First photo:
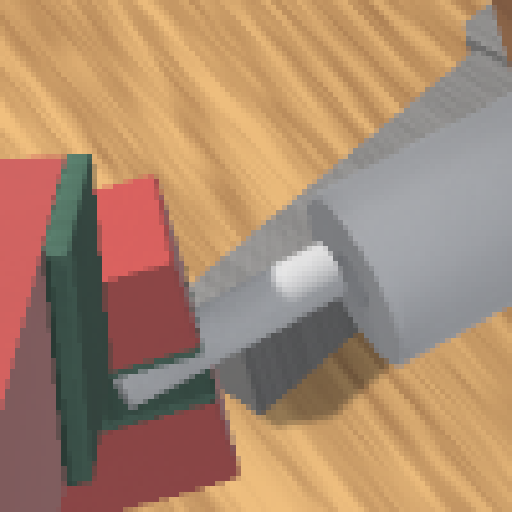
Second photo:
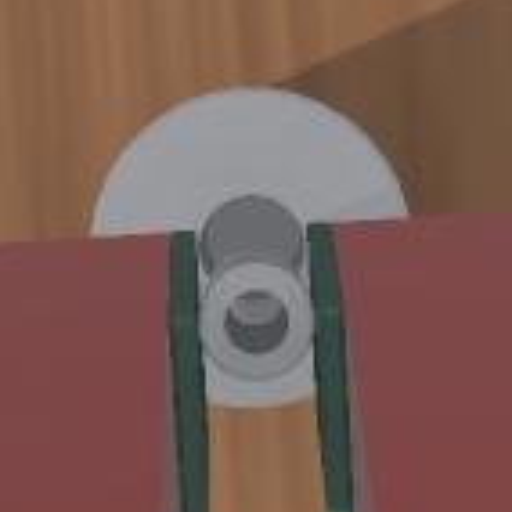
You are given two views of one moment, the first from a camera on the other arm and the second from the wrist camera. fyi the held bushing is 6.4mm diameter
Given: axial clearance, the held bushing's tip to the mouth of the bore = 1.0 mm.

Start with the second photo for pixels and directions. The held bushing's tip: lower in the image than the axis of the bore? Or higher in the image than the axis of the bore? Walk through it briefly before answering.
Tip at (255, 298), bore at (251, 247)
Gap along the axis ≈ 1.0 mm
Pushed straight in, it lands at (255, 297)
Its miss has a component of 49.7 px toward the bottom of the picture
Scale that way ≈ 15.5 px/mm
Offset = 49.7 / 15.5 = 3.2 mm
Final answer: lower
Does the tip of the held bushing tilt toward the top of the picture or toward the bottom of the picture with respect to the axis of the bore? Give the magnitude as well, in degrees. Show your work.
Tip at (255, 298)
20 mm back along its center line: (256, 315)
If it were straight, that would be at (254, 316)
The difference has a component of 0.8 px toward the top of the picture
At about 17.75 px/mm, that's 0.8 / 17.75 = 0.0 mm
Its tail end leans asin(0.0 / 20) = 0° that way
Final answer: 0°
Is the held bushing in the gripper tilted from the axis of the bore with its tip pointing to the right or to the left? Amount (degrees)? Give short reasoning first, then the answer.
Tip at (255, 298)
20 mm back along its center line: (256, 315)
If it were straight, that would be at (254, 316)
The difference has a component of 2.0 px to the right
At about 17.76 px/mm, that's 2.0 / 17.76 = 0.1 mm
Its tail end leans asin(0.1 / 20) = 0° that way
Final answer: 0°
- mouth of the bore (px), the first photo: (353, 281)
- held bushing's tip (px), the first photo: (331, 268)
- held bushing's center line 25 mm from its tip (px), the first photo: (125, 378)
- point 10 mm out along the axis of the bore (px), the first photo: (272, 324)
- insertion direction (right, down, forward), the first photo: [0.84, -0.43, 0.33]
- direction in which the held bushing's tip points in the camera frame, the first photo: [0.84, -0.43, 0.33]
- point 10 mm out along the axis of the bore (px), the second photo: (251, 253)
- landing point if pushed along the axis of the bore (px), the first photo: (339, 264)
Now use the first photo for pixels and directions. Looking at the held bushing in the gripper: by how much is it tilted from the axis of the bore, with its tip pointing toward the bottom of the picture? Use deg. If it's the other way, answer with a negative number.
0
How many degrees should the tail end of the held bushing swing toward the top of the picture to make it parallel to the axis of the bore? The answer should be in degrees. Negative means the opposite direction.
0
